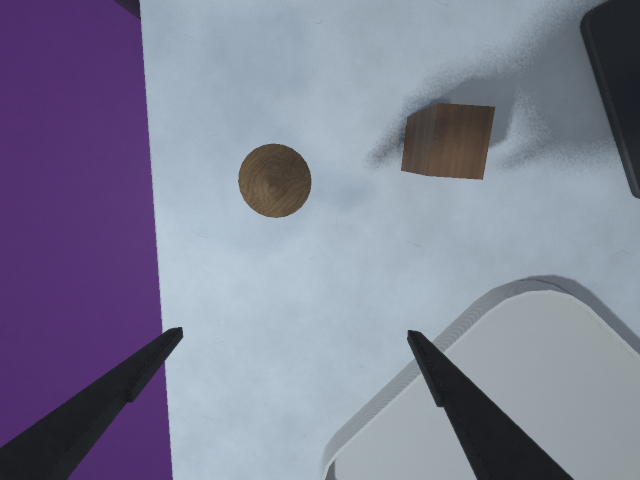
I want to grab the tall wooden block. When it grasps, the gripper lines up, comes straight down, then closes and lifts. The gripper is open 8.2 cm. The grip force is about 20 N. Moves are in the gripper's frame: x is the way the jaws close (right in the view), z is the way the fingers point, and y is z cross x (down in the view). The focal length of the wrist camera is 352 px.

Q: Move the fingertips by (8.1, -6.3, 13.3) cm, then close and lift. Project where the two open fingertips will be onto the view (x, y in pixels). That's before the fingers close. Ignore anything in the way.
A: (367, 156) and (486, 157)

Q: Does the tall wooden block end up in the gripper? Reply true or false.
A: true
